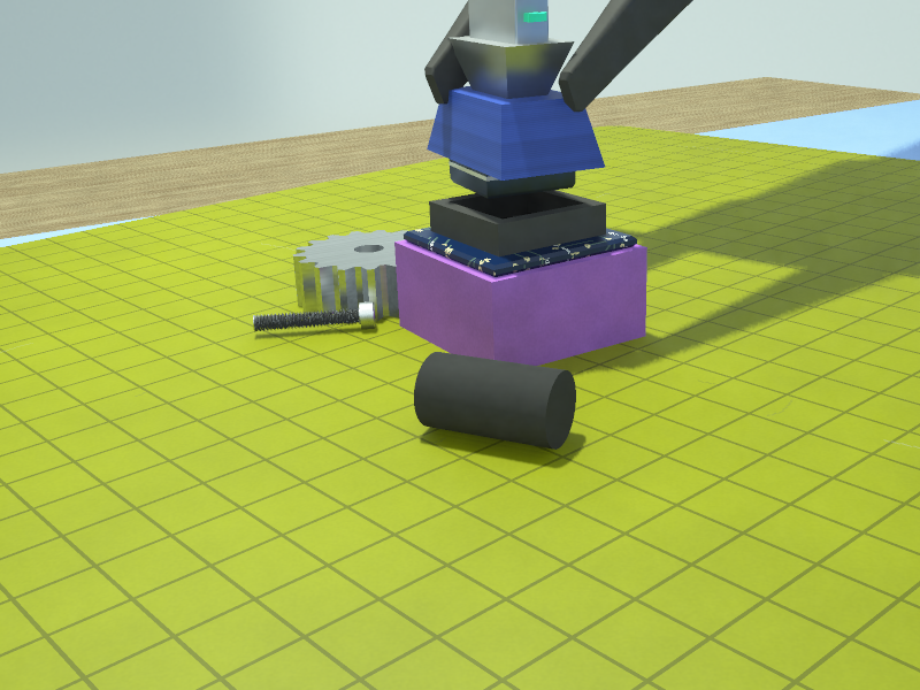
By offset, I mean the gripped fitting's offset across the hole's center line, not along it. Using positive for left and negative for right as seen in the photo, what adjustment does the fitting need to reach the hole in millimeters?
-1.1 mm
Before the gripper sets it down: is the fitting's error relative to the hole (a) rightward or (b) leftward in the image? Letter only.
b
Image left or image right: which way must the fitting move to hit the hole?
Image right
